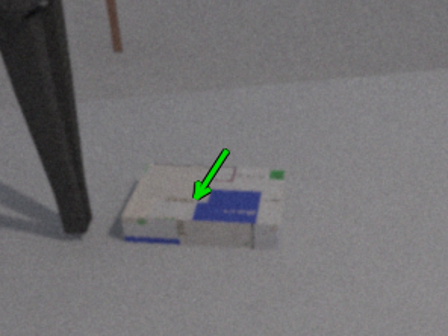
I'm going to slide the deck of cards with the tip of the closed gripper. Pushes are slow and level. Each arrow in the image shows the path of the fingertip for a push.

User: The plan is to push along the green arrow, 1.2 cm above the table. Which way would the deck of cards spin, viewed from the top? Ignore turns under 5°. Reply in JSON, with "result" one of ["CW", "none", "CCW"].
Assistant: {"result": "CCW"}
